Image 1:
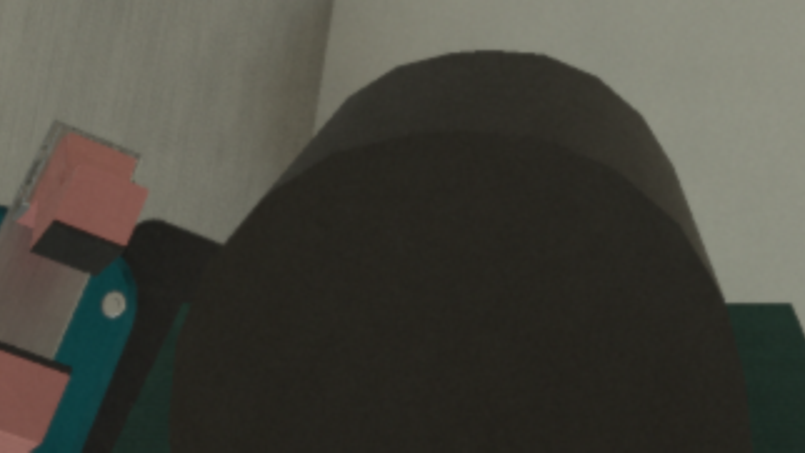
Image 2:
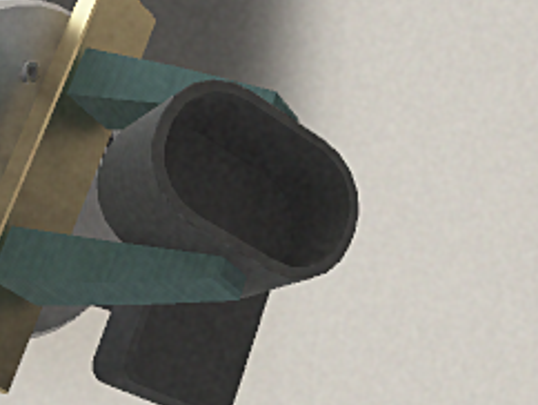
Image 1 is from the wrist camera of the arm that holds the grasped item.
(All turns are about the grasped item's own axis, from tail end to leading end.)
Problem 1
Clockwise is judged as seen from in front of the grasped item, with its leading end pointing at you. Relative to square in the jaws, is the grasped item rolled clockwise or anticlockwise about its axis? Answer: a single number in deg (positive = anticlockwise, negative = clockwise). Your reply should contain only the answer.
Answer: -5

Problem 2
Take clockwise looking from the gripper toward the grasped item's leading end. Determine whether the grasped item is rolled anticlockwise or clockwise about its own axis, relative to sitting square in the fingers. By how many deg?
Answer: anticlockwise, 5°

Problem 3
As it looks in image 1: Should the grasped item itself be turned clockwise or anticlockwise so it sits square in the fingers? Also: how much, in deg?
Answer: clockwise, 5°
